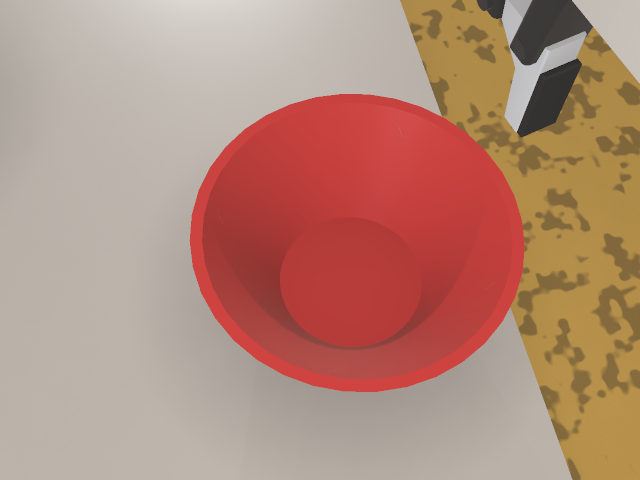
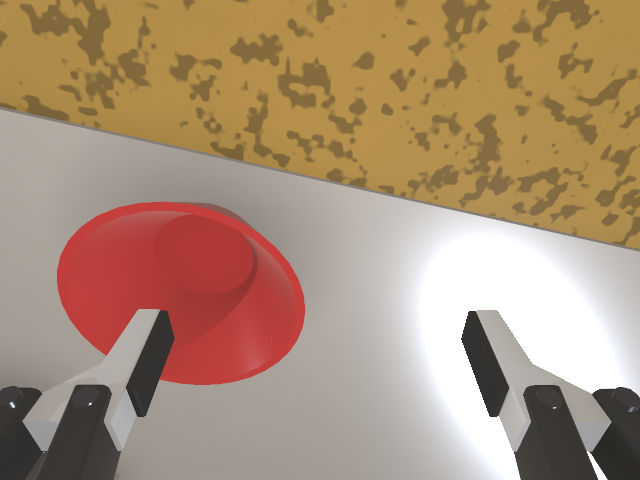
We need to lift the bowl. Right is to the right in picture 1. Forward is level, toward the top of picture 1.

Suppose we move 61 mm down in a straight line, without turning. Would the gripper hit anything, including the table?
Yes.
